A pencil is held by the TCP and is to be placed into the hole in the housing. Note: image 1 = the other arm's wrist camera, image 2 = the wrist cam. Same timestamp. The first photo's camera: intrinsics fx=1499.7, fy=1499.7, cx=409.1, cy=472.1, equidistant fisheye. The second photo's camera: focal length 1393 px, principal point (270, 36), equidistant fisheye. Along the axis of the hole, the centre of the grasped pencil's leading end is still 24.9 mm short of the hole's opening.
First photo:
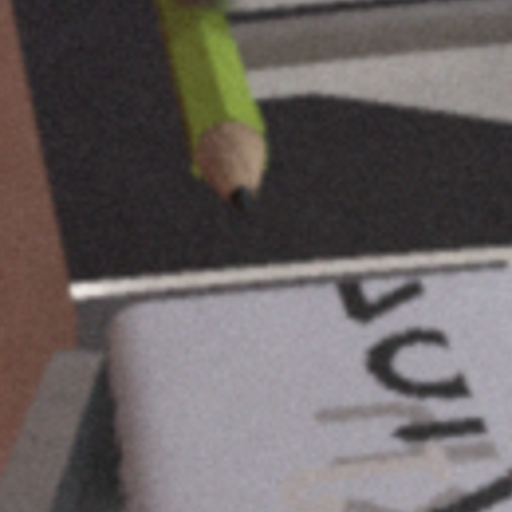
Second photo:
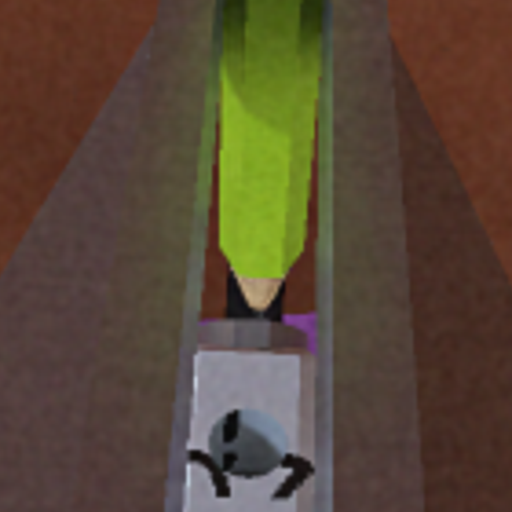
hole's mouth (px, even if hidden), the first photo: (311, 371)
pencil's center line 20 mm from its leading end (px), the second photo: (264, 189)
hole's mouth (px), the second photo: (247, 443)
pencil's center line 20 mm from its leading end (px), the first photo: (218, 114)
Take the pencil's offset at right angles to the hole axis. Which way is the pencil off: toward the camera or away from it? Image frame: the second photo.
Away from the camera, 1.2 mm.
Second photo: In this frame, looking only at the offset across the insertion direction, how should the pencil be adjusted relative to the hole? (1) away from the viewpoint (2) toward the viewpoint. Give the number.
2
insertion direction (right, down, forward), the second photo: [-0.03, 0.69, 0.72]
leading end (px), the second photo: (258, 315)
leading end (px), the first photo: (246, 212)
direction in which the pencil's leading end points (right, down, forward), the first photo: [0.23, 0.61, -0.76]
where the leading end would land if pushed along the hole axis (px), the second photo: (252, 433)
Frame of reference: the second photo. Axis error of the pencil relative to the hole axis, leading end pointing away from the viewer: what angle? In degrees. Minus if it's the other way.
0
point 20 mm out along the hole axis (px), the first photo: (269, 234)
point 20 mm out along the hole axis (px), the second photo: (251, 351)
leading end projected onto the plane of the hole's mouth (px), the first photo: (294, 378)
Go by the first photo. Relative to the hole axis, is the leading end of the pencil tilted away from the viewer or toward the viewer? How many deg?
0°
